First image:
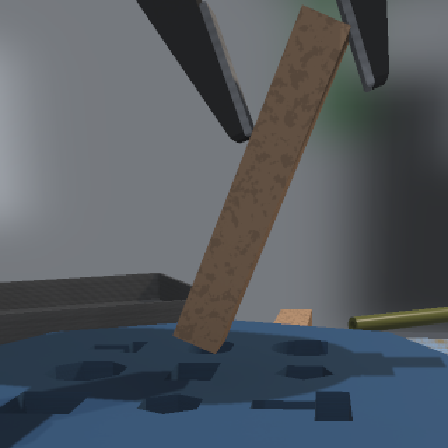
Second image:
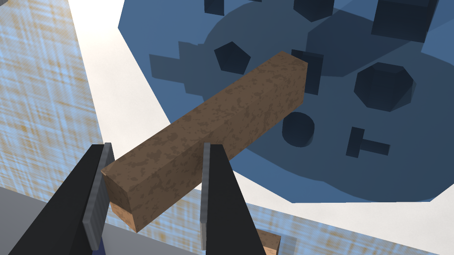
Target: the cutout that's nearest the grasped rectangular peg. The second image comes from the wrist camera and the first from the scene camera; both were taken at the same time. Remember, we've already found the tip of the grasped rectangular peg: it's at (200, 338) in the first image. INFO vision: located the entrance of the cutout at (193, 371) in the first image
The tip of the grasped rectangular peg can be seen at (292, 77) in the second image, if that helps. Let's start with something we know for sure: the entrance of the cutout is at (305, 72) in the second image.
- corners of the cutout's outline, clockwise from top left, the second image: (291, 49), (323, 54), (317, 95), (287, 89)
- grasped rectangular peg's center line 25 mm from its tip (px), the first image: (232, 257)
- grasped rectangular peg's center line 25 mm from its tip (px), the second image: (252, 106)

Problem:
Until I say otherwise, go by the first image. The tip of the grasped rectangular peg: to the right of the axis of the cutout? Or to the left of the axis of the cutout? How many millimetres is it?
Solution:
2.3 mm right
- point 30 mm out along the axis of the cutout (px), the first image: (189, 270)

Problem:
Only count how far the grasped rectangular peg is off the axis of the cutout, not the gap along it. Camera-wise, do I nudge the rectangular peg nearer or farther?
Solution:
farther

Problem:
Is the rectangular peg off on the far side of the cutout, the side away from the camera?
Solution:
No
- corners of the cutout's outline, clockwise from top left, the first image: (178, 362), (220, 362), (210, 380), (163, 380)
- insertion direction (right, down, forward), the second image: [0.33, -0.63, 0.70]
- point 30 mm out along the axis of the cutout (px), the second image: (288, 115)
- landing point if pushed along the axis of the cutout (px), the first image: (201, 374)
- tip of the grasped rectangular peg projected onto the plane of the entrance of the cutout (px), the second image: (298, 63)

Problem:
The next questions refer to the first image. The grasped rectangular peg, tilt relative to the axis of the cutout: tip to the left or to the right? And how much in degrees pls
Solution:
23 deg left

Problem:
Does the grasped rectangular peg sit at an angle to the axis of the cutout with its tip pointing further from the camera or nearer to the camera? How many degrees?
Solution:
4 deg further

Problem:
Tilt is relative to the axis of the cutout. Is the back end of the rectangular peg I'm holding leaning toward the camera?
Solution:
Yes.

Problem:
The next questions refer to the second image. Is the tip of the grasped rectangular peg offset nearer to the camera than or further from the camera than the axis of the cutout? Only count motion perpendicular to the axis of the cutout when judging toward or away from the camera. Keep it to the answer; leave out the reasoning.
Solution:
nearer

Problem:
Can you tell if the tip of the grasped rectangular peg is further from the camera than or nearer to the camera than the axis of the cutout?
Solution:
nearer
